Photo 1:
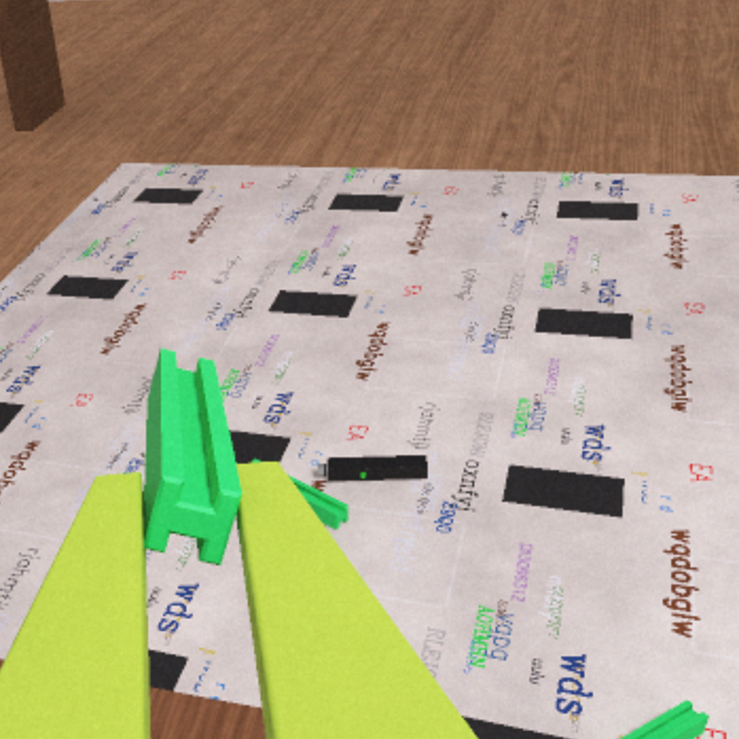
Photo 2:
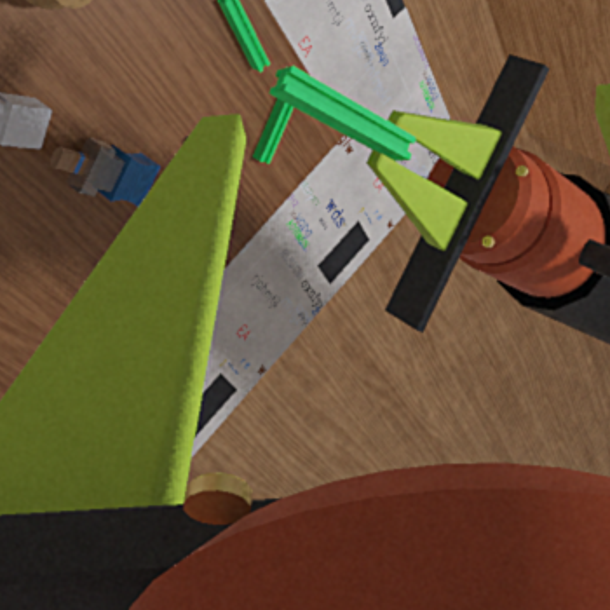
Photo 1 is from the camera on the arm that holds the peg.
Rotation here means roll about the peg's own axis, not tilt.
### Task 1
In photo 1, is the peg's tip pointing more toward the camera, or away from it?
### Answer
Away
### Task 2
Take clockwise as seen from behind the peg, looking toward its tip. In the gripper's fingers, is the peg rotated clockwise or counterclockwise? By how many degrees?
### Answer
18.8° clockwise
